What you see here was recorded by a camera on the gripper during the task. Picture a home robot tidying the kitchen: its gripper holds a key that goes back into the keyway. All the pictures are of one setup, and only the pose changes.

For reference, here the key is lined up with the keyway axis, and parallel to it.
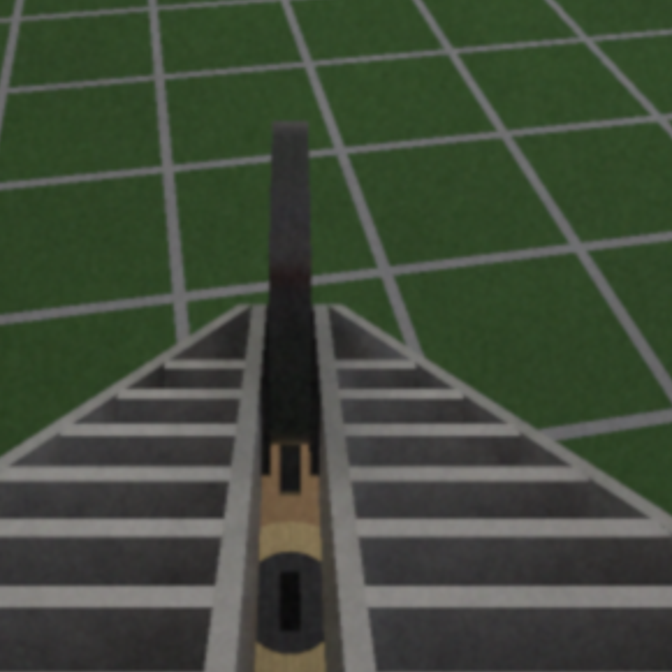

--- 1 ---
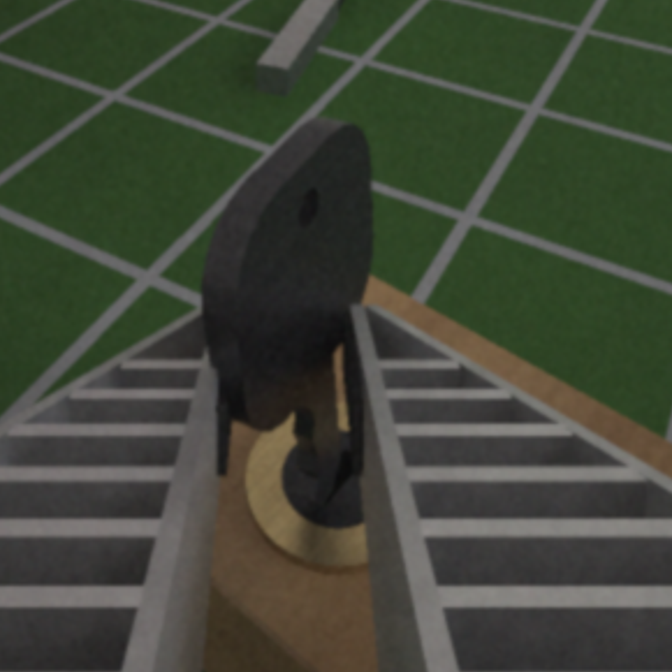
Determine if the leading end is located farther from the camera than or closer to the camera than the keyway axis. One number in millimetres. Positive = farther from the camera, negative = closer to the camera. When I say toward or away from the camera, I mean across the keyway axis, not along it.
-4

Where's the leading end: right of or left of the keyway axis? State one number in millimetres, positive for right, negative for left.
-2

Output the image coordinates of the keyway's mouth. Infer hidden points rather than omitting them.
(335, 476)

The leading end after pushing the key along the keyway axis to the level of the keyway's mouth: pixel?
(317, 502)

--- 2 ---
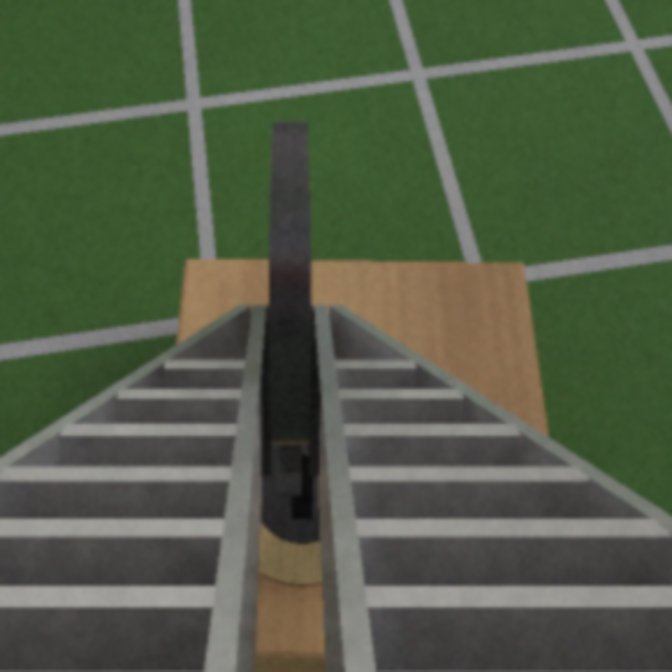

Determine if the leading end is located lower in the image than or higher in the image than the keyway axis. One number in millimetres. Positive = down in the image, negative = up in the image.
2

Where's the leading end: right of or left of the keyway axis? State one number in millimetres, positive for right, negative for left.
-1

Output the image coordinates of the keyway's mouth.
(302, 486)

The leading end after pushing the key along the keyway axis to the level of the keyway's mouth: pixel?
(292, 506)

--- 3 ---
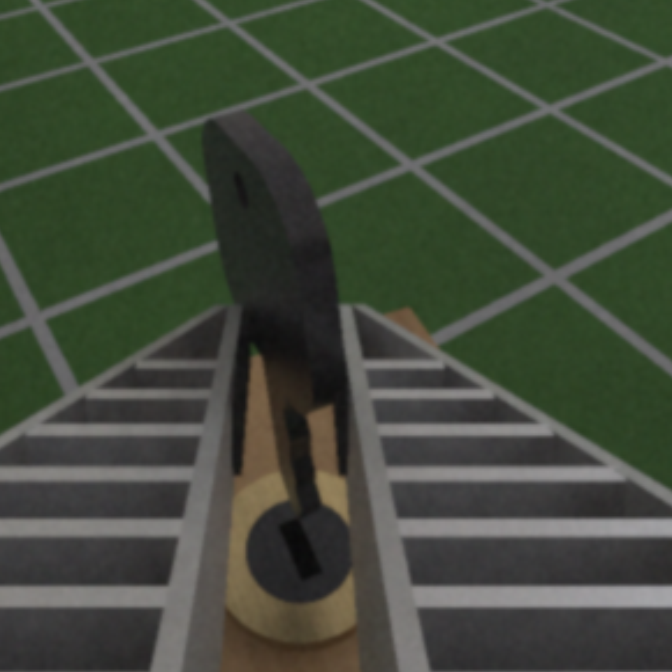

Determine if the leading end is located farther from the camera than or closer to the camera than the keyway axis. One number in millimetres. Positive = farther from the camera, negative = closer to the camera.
-2

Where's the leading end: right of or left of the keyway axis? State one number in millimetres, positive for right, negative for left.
1

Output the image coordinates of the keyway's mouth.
(300, 548)

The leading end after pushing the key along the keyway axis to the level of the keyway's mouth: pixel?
(305, 561)
